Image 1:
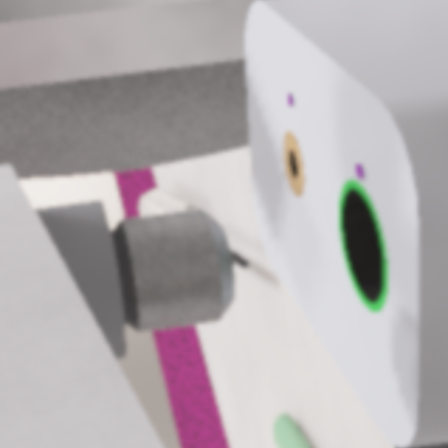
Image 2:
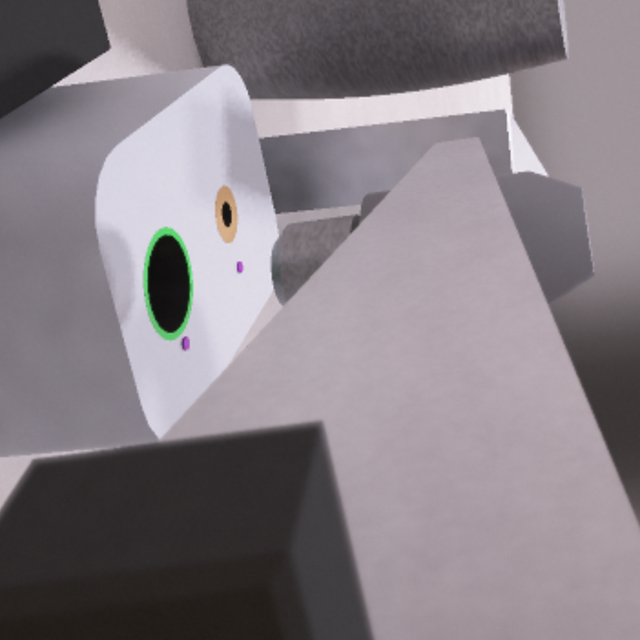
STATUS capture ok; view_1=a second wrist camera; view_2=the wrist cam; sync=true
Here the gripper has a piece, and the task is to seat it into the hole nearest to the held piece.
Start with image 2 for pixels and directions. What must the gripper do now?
It's lined up and straight, so slide it straight in.
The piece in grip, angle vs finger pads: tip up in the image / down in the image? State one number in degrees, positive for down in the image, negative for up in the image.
1
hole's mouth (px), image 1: (362, 245)
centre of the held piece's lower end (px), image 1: (225, 262)
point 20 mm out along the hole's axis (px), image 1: (201, 266)
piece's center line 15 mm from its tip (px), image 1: (103, 278)
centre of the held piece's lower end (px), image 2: (281, 272)
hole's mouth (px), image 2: (169, 283)
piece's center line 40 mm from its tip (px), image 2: (557, 235)
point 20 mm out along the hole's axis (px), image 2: (301, 269)
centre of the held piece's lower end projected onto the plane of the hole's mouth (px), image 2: (169, 284)
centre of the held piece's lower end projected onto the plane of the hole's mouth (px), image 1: (362, 244)
